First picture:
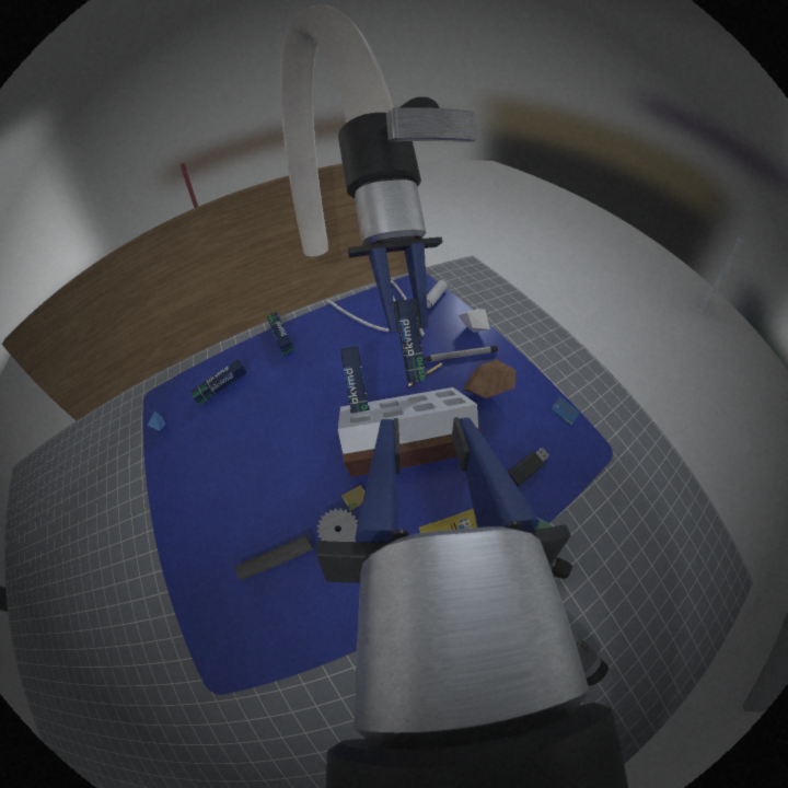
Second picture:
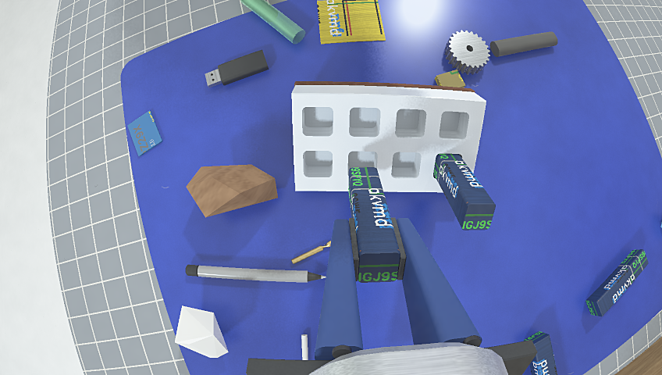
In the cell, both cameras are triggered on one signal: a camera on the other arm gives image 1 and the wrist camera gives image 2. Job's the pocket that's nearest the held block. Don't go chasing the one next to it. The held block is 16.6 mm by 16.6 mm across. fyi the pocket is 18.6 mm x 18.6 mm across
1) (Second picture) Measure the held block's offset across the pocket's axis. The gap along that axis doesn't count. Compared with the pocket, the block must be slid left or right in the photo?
Right

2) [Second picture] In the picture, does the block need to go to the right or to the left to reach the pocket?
It needs to go to the right.
